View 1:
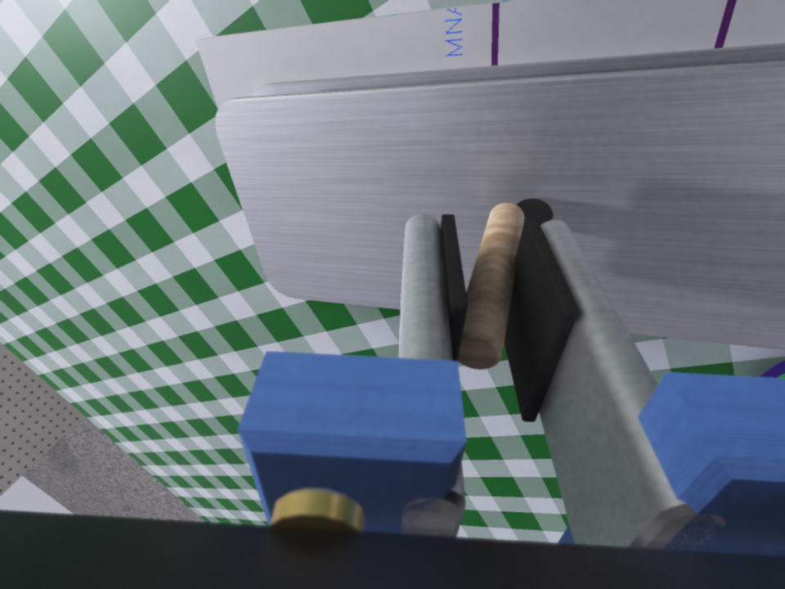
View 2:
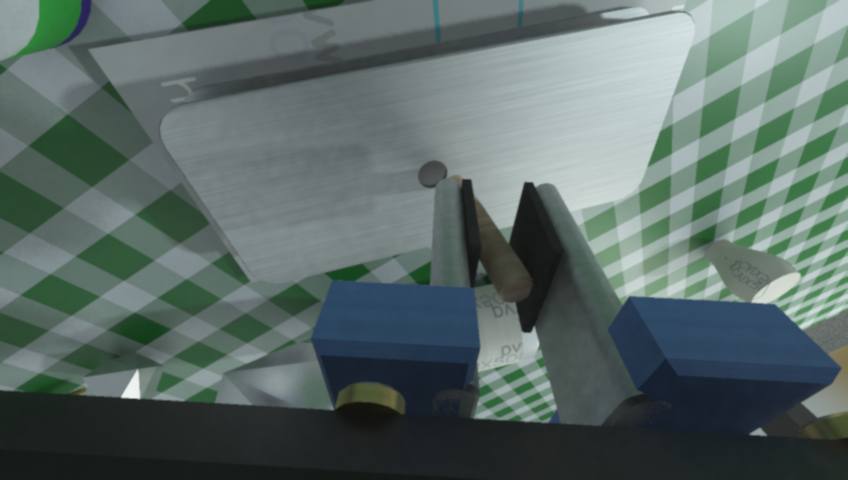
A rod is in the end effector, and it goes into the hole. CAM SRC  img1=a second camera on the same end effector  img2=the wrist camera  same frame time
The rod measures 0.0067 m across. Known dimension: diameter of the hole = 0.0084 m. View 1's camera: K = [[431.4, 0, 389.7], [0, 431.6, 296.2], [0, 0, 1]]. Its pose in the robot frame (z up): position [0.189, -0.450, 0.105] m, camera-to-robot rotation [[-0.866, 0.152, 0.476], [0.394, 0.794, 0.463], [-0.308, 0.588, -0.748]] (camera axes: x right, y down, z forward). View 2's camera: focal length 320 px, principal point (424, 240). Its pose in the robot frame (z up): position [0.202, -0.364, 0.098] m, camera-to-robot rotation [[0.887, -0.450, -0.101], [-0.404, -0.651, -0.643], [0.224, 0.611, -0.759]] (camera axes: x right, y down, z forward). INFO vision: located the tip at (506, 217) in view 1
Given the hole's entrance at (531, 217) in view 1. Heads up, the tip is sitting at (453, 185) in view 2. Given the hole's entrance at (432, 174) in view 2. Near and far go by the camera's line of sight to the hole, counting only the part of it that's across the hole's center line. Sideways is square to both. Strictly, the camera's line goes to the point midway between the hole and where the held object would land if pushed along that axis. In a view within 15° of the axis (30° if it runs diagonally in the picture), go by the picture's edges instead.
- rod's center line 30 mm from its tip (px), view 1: (485, 310)
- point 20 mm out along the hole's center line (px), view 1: (523, 270)
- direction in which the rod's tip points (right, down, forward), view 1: [0.31, -0.59, 0.75]
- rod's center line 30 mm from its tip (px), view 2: (497, 258)
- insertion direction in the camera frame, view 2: [-0.22, -0.61, 0.76]
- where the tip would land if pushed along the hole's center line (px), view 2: (448, 177)
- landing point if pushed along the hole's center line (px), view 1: (509, 207)
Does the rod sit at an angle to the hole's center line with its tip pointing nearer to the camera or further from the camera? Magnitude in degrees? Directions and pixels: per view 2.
nearer, 0.1 deg
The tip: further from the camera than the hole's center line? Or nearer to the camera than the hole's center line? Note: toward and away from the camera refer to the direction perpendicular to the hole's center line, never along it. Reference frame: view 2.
further
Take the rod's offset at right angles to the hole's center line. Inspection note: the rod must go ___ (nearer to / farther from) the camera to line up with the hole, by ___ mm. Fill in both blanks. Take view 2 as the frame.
Nearer to, 4 mm
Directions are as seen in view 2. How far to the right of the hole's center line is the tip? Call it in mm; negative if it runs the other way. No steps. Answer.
3
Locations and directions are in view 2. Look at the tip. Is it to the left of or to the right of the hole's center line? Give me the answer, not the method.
right
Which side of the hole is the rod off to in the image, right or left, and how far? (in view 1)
Left, 5 mm
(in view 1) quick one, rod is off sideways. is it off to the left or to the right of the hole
to the left
